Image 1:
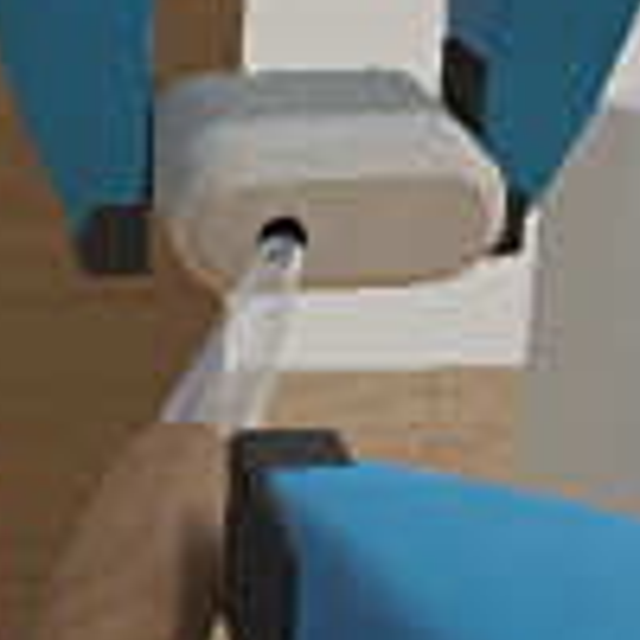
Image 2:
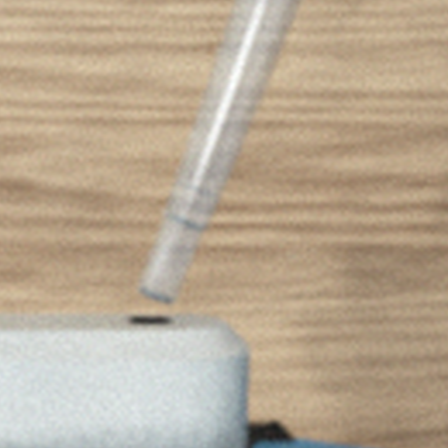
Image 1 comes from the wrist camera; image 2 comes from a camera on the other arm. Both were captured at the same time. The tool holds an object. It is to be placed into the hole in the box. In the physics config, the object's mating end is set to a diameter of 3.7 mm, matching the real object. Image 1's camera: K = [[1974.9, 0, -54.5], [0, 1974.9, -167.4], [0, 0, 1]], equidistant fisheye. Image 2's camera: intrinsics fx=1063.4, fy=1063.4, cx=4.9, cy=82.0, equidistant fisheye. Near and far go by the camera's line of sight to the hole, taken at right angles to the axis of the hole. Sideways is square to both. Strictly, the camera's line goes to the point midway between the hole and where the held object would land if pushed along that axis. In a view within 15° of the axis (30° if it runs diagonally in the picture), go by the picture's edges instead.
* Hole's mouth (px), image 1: (282,238)
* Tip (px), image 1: (280,258)
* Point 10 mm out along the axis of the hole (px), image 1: (310,288)
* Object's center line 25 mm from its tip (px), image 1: (238,361)
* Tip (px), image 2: (155,296)
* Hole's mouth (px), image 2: (149,320)
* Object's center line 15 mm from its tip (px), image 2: (217,136)
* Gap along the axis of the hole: 0.002 m
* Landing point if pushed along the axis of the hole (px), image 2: (155,318)
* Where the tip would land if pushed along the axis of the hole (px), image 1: (274,248)
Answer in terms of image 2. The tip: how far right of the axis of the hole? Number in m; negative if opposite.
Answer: 0.000
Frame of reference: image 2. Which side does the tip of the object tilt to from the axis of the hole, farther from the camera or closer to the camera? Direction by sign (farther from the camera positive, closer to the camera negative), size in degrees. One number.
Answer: 4
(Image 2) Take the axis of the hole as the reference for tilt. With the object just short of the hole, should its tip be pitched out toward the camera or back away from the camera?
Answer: Out toward the camera
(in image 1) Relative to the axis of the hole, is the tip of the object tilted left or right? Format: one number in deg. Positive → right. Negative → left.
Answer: 14
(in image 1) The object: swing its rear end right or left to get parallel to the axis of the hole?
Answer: Right
